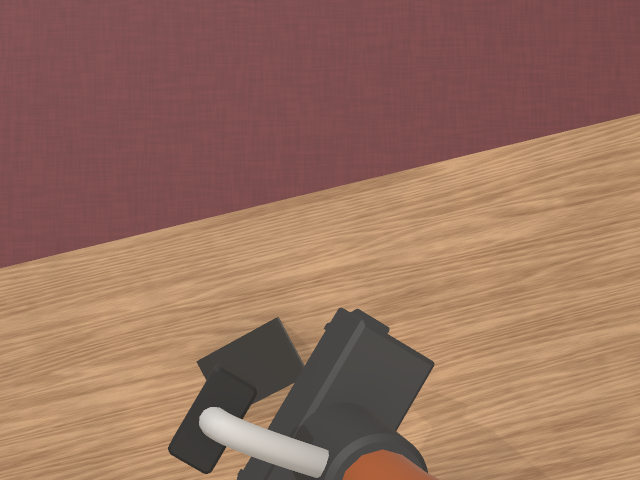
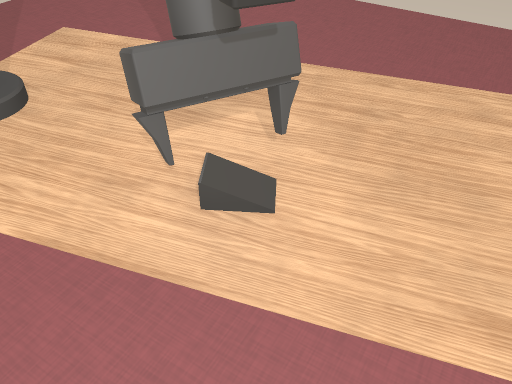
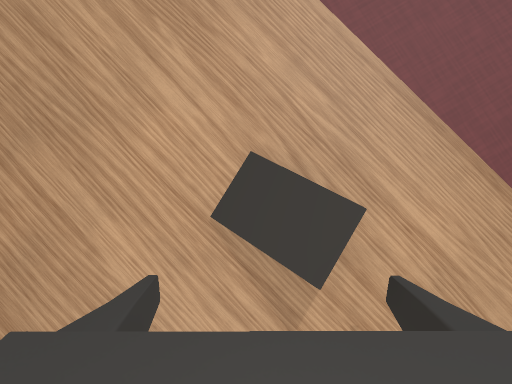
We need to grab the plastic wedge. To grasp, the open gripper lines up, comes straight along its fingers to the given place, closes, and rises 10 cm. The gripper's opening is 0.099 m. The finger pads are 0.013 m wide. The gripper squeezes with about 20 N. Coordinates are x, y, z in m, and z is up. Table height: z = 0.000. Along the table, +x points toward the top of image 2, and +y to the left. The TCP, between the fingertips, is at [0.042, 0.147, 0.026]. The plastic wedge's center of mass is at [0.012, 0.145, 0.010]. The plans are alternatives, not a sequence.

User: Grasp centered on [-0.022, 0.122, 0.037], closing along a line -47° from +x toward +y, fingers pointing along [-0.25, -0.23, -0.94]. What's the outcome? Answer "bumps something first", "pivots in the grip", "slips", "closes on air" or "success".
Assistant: closes on air

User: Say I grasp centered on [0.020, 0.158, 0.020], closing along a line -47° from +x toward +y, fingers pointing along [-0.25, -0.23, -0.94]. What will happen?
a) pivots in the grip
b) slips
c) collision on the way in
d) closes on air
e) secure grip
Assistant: b

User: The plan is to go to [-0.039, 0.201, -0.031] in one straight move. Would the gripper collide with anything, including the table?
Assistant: Yes
